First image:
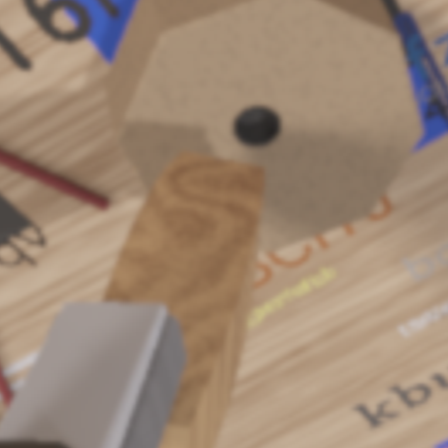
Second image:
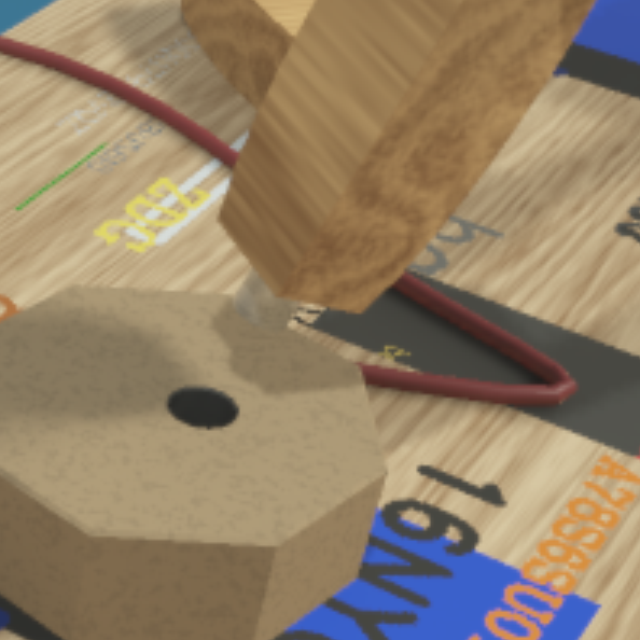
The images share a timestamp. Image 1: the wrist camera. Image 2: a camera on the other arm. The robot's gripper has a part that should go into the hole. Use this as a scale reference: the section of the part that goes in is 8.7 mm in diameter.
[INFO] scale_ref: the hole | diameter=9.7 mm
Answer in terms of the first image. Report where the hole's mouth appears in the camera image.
(257, 126)

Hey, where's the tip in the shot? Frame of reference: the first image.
(228, 176)

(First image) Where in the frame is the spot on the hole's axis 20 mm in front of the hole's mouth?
(277, 187)

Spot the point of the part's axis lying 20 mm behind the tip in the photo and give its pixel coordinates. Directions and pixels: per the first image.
(209, 235)

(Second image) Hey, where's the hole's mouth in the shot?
(202, 407)

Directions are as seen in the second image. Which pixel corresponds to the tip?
(258, 314)

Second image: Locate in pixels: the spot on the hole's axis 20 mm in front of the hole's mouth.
(226, 290)

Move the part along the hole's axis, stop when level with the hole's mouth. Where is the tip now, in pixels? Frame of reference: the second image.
(242, 387)

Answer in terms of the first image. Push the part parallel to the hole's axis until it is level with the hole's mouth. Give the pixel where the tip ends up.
(217, 138)

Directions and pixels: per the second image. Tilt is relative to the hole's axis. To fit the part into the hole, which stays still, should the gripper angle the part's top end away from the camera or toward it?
Angle the top end 9 degrees toward the camera.

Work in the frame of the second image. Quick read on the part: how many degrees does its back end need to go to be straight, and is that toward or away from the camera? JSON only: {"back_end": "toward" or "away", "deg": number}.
{"back_end": "toward", "deg": 9}

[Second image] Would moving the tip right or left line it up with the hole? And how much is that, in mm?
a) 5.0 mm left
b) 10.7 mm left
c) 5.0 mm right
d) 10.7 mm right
a

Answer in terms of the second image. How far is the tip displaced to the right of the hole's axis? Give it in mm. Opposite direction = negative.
5.0

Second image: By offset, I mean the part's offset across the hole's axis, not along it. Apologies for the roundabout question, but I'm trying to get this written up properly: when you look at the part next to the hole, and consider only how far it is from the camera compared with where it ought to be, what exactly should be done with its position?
Move it closer to the camera

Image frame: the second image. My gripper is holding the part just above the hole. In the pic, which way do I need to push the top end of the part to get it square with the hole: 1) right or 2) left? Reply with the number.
2

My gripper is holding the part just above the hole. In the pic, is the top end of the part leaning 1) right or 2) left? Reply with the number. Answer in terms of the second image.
1

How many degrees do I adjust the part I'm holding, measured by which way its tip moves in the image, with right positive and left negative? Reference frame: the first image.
-18°
